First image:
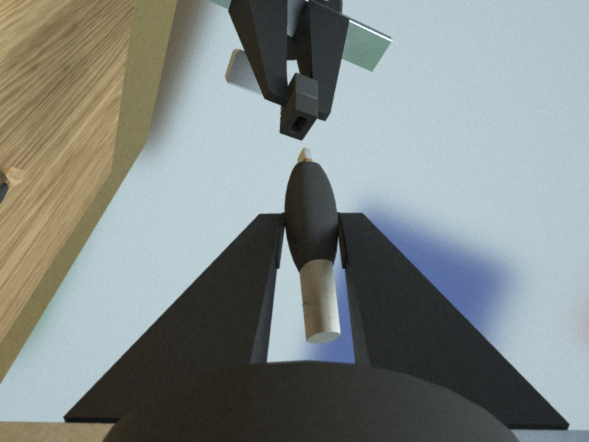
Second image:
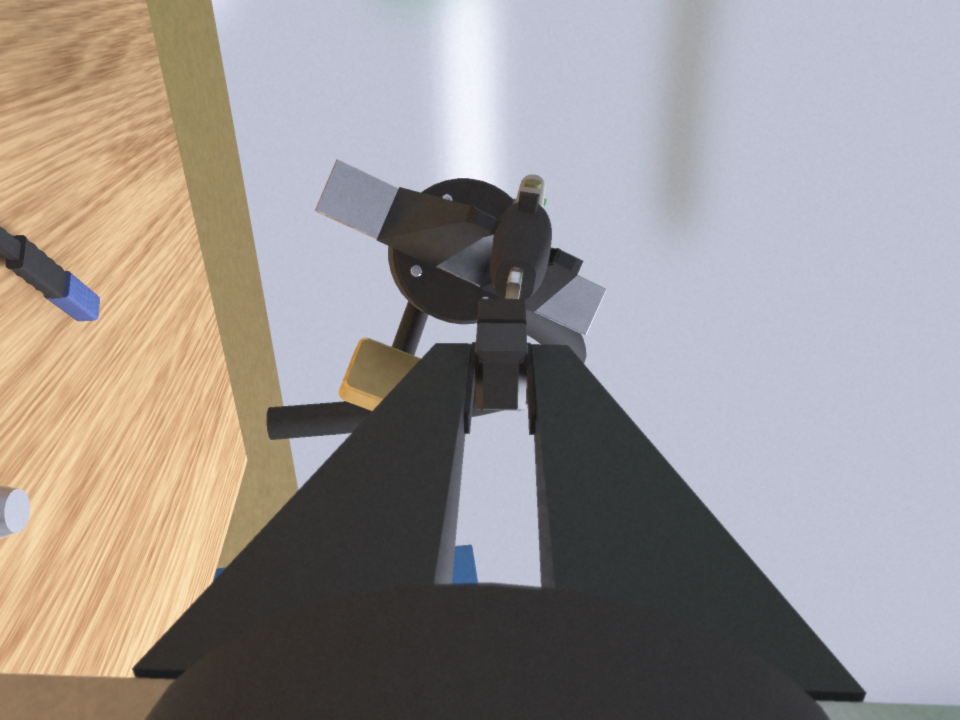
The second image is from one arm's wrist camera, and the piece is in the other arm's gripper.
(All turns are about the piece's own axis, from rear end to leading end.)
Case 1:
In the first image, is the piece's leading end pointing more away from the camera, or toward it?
Away

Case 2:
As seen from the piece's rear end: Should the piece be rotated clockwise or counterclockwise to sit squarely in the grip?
Counterclockwise

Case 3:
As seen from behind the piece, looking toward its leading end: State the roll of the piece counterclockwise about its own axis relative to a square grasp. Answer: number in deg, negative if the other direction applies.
-21

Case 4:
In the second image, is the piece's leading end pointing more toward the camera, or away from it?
Toward

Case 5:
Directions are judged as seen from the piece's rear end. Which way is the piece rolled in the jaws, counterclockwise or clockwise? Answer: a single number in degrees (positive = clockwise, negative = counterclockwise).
21
